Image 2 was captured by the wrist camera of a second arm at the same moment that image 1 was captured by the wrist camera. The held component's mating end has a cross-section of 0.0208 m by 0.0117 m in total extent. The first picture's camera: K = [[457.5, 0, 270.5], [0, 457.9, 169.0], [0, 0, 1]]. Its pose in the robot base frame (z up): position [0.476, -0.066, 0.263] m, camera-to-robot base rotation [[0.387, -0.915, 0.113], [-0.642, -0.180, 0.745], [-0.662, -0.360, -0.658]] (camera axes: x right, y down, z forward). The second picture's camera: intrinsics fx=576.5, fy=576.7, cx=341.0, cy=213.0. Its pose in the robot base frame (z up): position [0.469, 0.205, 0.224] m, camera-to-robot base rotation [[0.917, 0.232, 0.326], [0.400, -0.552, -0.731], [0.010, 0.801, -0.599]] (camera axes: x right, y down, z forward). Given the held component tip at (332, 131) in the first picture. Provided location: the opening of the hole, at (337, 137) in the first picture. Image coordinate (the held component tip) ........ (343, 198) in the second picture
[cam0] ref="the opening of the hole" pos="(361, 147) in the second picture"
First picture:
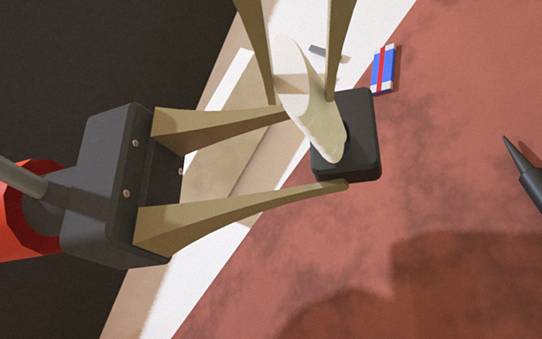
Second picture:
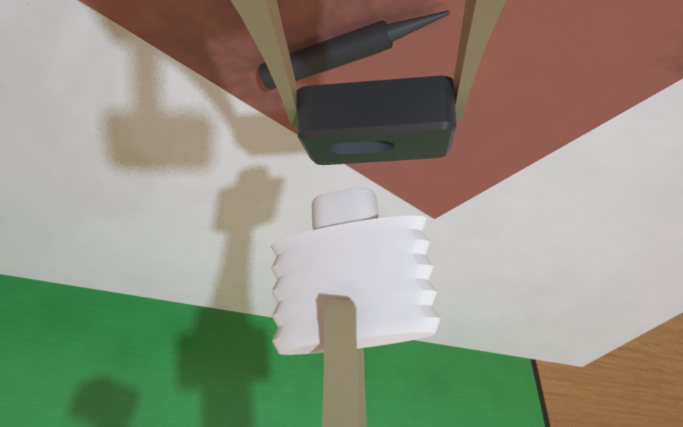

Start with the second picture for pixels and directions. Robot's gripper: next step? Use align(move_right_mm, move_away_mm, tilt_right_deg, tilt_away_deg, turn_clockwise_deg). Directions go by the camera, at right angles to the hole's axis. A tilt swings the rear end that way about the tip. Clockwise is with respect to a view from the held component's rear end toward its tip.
align(6.3, -0.1, -2, 13, 12)
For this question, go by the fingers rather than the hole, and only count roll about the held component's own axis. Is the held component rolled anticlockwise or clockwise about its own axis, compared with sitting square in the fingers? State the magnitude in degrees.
11.0 degrees anticlockwise
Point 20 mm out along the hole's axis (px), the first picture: (331, 115)
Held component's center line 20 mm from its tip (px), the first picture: (315, 107)
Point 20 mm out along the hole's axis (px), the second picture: (364, 209)
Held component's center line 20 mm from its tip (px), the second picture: (348, 258)
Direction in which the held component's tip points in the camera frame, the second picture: [-0.06, -0.91, 0.41]
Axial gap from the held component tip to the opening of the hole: 1.61 cm
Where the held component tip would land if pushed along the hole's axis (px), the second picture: (341, 148)
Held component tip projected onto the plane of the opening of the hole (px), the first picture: (337, 148)
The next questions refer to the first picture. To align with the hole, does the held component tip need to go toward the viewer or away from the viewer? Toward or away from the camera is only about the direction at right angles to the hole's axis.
Away
